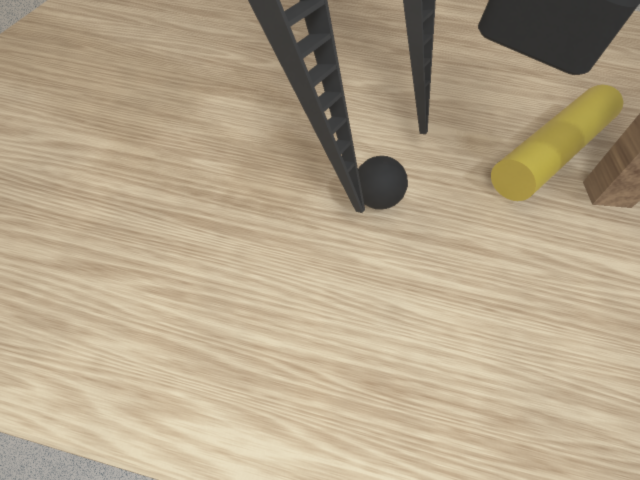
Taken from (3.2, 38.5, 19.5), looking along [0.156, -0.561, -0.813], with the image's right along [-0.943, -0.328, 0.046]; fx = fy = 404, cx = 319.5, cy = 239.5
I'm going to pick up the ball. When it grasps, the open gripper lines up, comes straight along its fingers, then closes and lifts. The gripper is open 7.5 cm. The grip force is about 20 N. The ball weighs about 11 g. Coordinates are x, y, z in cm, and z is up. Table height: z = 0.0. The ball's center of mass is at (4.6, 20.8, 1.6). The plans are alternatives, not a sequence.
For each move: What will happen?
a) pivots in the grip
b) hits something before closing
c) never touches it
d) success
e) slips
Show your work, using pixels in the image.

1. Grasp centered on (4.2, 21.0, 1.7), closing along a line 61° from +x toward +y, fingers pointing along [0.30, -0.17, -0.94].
Open fingertips: (341, 216) and (426, 159)
Their height above the table: 1.7 cm
Way in: clear.
The fingers overlap it by 1.3 cm from their tips.
Width at the pads: 3.1 cm
Once gripped, the pads press on it about 15° from head-on.
Weight: about 11 g
Center of mass: (380, 182)
The pads can hold that.
Answer: d

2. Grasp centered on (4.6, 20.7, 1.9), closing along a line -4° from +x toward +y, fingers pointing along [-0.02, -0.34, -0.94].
Open fingertips: (324, 159) and (441, 197)
Their height above the table: 1.9 cm
Way in: clear.
The fingers overlap it by 1.4 cm from their tips.
Width at the pads: 3.1 cm
Once gripped, the pads press on it about 10° from head-on.
Weight: about 11 g
Center of mass: (380, 182)
The pads can hold that.
Answer: d

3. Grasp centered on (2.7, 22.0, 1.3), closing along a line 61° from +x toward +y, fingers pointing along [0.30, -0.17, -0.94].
Open fingertips: (360, 241) and (444, 180)
Their height above the table: 1.3 cm
Way in: clear.
Between the pads: nothing. They close 0.4 cm to the side of it.
Answer: c

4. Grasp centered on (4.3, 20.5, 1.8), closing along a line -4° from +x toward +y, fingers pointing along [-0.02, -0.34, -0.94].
Open fingertips: (329, 159) and (446, 198)
Their height above the table: 1.8 cm
Way in: clear.
The fingers overlap it by 1.5 cm from their tips.
Width at the pads: 3.1 cm
Once gripped, the pads press on it about 10° from head-on.
Weight: about 11 g
Center of mass: (380, 182)
The pads can hold that.
Answer: d

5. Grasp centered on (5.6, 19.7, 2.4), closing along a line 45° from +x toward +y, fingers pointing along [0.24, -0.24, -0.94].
Open fingertips: (316, 175) and (421, 142)
Their height above the table: 2.4 cm
Way in: clear.
The fingers overlap it by 0.6 cm from their tips.
They meet a corner or a slope.
That's too steep for friction to hold.
Answer: e

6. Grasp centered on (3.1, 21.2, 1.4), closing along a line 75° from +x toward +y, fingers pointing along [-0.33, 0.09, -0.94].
Open fingertips: (371, 237) and (428, 161)
Their height above the table: 1.4 cm
Way in: clear.
The fingers overlap it by 1.8 cm from their tips.
They meet a corner or a slope.
That's too steep for friction to hold.
Answer: e
